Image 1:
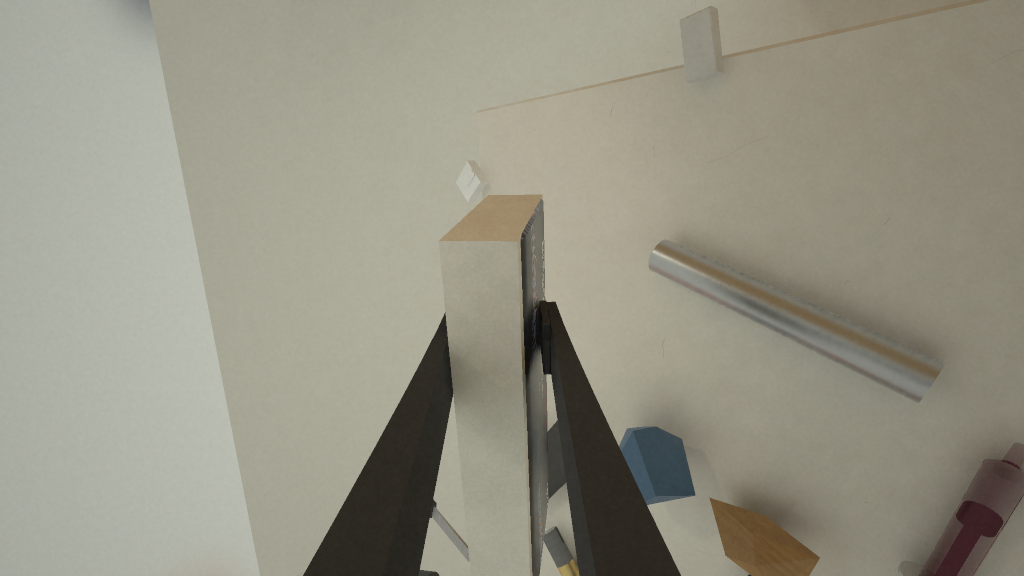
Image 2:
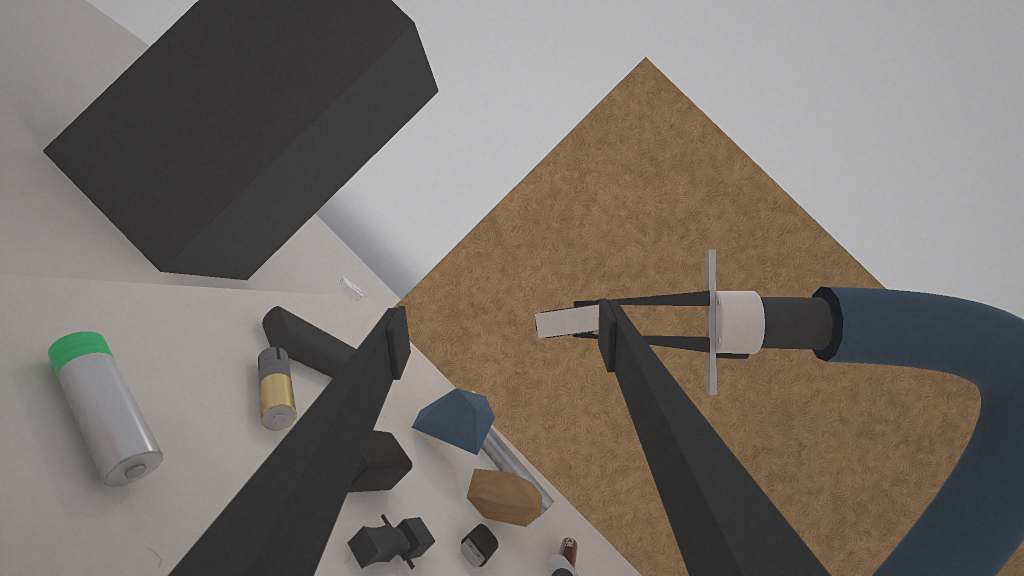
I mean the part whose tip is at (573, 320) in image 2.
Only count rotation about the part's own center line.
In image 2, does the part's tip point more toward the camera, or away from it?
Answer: toward
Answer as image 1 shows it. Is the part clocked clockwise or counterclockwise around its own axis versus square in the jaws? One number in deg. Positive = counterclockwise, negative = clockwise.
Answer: -9
